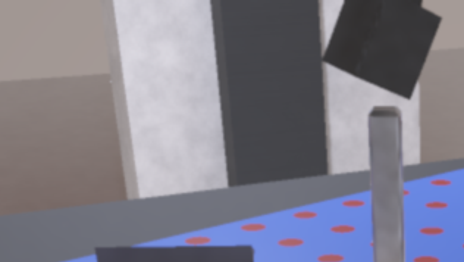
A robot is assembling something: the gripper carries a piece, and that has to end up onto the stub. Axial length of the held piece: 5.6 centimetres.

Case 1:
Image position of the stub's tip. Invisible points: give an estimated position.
(384,108)
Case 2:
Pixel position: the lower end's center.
(365,80)
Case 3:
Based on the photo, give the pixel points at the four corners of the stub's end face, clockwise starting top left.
(374,105), (396,106), (395,110), (372,110)
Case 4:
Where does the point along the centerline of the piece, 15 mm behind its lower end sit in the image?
(388,21)
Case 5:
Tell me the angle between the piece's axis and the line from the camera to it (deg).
89°
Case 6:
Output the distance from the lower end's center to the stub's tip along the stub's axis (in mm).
6.5 mm
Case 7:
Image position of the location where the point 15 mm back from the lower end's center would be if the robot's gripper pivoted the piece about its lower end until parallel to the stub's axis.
(363,16)
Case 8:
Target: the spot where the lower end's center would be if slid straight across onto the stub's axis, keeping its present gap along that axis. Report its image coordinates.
(383,81)
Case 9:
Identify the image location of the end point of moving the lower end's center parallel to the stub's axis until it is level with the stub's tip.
(367,107)
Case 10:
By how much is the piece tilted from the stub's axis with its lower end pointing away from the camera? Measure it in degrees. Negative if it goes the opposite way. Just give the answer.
-9
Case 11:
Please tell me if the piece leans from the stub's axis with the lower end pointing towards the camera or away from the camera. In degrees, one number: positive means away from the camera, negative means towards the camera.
-9
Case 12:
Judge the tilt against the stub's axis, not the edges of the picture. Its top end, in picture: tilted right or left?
right
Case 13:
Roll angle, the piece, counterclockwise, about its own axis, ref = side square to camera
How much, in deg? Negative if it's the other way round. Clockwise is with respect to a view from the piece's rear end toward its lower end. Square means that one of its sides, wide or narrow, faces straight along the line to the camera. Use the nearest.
32
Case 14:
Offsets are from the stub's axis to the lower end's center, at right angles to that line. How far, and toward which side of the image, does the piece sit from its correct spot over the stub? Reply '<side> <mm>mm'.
left 4.3mm
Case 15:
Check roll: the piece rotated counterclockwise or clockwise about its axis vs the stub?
Counterclockwise
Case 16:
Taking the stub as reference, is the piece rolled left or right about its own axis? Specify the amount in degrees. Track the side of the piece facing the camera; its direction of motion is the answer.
Right, 34°
